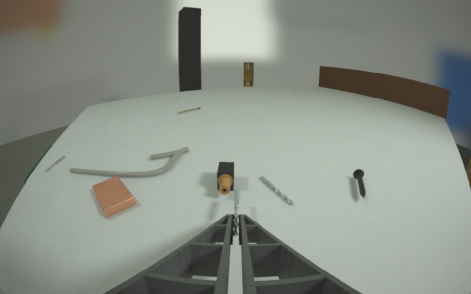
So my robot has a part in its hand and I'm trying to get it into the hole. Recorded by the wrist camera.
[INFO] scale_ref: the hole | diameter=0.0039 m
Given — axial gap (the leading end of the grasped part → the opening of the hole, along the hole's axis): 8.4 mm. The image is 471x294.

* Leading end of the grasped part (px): (236, 190)
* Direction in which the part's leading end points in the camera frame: [0.02, -0.31, 0.95]
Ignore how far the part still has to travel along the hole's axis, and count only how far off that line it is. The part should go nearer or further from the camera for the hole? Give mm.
Further, 6.2 mm.
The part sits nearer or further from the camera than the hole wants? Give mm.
Nearer, 6.2 mm.
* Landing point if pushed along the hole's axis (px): (237, 184)
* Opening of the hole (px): (224, 190)
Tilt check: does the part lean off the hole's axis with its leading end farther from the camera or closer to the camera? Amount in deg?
Farther, 4.5 degrees
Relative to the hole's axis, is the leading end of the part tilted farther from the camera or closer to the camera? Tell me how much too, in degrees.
Farther, 4.5 degrees
